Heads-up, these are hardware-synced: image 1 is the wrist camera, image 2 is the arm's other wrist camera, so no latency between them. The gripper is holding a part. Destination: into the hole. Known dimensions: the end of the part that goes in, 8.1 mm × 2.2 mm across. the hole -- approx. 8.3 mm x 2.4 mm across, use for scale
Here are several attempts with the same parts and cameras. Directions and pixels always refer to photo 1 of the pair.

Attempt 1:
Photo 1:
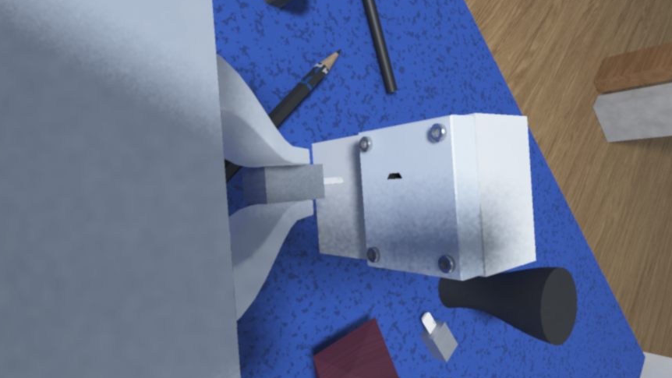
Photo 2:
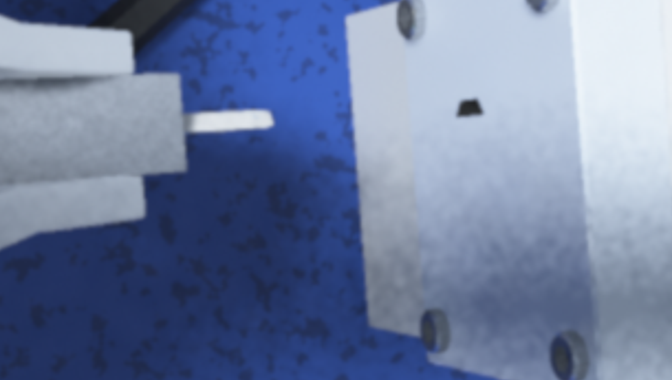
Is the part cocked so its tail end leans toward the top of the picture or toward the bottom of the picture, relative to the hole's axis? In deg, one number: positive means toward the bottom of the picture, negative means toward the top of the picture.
0
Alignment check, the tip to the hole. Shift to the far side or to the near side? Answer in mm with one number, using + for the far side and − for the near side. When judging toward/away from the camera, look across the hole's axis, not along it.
0.0
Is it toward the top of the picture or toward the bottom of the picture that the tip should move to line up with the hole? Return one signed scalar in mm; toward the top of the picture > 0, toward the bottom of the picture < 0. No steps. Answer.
0.0
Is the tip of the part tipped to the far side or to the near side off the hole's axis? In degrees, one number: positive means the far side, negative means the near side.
0
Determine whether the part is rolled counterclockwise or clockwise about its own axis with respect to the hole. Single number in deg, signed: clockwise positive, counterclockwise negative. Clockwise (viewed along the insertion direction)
0
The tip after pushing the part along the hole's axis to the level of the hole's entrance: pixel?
[394, 176]
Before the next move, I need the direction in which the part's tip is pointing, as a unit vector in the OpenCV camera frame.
[0.78, -0.07, 0.62]

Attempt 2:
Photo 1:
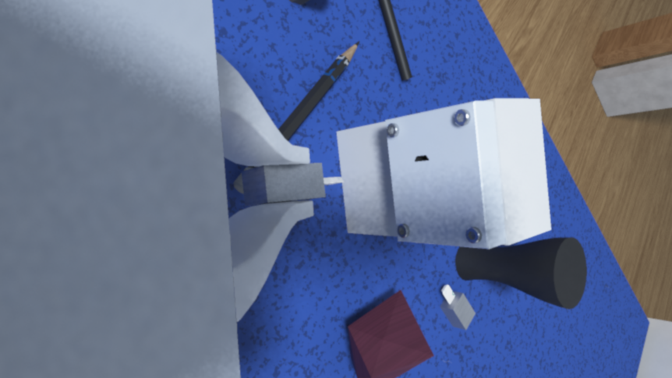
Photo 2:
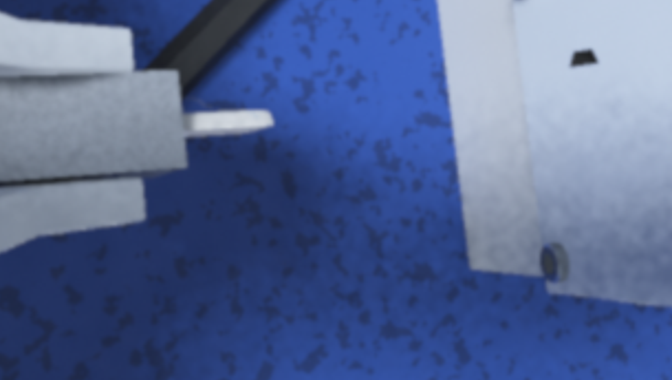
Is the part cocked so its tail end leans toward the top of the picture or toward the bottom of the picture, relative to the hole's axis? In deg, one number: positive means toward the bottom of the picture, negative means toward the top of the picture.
-3
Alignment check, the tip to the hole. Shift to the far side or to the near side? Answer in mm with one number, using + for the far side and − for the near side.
5.1
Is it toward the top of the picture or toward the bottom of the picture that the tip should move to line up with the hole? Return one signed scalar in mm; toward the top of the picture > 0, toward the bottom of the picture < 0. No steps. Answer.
4.5
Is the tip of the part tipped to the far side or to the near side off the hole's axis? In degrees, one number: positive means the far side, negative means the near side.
0
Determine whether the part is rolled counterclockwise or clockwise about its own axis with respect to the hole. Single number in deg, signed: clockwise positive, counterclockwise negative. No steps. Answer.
-4
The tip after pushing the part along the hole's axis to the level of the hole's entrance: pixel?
[431, 167]
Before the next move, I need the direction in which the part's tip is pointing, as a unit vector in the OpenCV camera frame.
[0.78, -0.07, 0.62]

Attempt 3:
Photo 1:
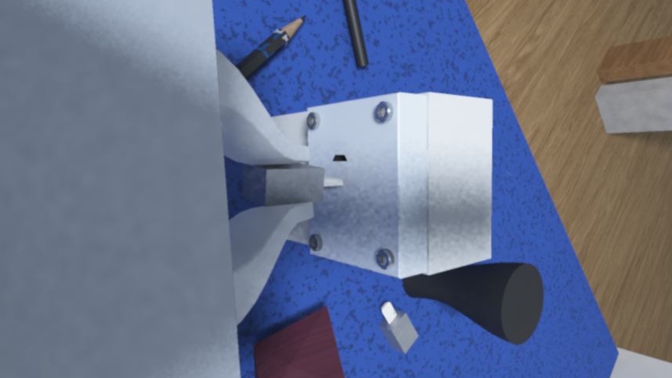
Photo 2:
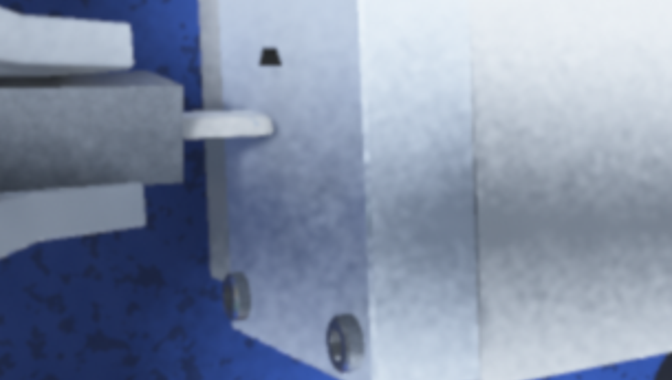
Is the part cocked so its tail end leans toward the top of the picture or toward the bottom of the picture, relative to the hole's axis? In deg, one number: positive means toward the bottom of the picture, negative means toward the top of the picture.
-1
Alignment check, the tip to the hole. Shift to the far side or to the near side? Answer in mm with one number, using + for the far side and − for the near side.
-0.1
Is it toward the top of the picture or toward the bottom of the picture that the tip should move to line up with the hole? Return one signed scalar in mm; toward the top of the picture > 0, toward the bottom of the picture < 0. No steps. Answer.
8.1
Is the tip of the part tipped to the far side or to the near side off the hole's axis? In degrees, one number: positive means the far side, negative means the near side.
0
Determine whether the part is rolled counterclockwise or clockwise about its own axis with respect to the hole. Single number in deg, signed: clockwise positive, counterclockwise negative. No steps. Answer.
6
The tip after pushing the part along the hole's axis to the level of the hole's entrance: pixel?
[340, 180]
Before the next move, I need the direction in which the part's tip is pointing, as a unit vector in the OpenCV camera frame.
[0.79, -0.05, 0.62]

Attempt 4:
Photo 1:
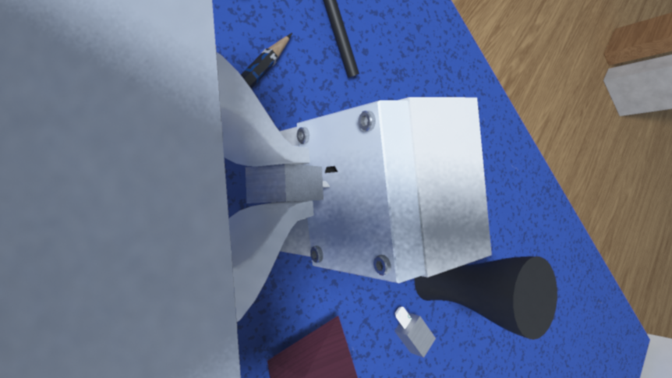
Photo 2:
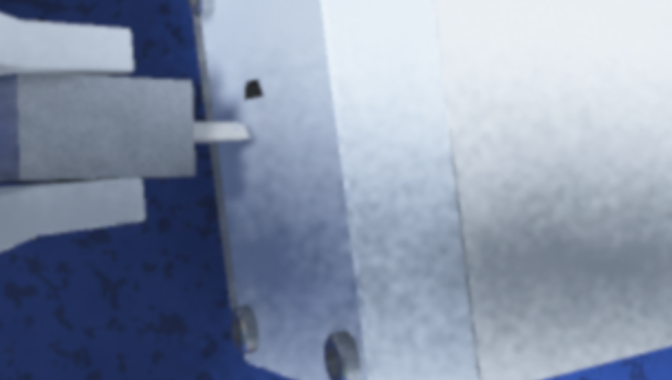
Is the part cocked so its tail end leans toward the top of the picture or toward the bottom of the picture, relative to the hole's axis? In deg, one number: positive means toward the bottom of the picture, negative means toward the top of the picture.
-5
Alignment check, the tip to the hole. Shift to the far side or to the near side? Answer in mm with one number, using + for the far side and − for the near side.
-3.7
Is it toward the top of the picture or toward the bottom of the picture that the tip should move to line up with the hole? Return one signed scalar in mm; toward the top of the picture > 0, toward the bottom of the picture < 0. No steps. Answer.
5.1
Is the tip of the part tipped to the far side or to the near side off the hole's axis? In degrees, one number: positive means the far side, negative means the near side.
25
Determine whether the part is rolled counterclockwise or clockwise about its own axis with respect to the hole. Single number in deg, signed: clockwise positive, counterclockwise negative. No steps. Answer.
0
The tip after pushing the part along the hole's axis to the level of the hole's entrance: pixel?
[326, 184]
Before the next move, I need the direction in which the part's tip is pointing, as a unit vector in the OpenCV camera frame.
[0.49, 0.00, 0.87]

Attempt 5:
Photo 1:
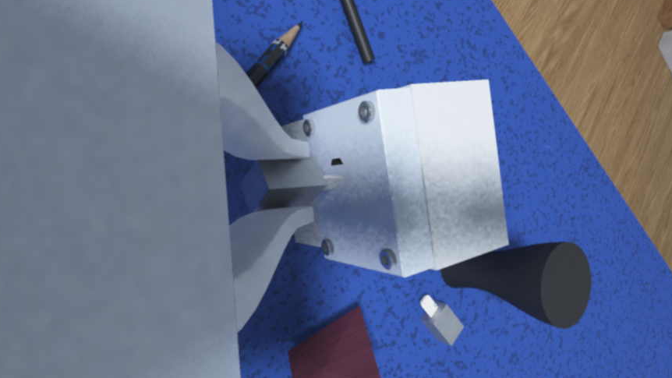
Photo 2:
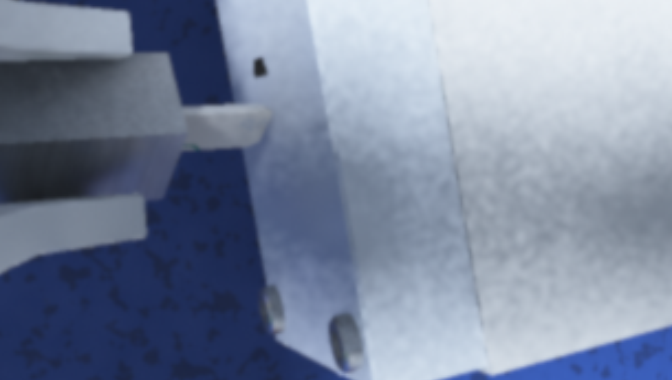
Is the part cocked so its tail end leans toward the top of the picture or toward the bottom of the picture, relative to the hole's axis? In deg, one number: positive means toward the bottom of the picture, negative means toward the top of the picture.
-5
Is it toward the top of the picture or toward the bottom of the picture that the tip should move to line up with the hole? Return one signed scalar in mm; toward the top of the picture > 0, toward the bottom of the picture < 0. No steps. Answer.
6.8
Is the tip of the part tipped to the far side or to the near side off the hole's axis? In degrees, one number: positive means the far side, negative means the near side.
7
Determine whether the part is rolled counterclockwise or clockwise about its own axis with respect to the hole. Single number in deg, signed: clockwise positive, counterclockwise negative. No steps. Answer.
-31
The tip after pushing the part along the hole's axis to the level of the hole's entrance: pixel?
[339, 180]
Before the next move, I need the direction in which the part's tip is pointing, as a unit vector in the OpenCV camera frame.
[0.78, -0.07, 0.62]

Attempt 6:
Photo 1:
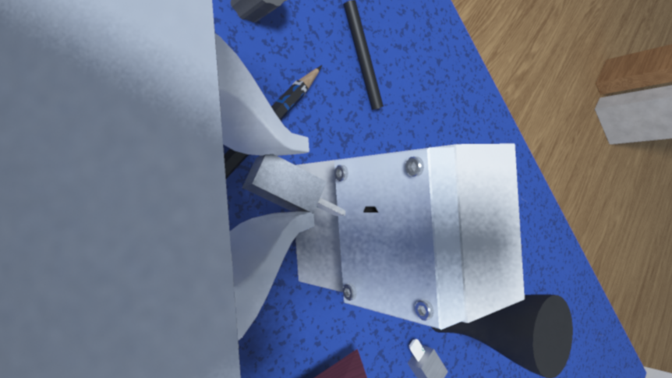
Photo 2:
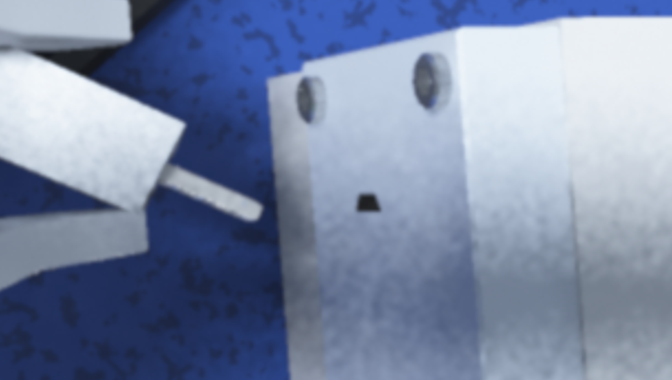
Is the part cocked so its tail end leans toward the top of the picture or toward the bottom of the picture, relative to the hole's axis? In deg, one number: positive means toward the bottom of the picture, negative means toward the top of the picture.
-31
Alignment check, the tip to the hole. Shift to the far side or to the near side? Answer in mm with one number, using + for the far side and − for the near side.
1.3
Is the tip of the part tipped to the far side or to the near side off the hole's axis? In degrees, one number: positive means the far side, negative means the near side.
-13
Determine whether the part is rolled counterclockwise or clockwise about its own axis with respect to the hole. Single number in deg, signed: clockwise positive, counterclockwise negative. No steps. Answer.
0
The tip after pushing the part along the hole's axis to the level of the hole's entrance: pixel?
[372, 209]
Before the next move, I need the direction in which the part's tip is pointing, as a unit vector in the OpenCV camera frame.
[0.84, 0.43, 0.32]
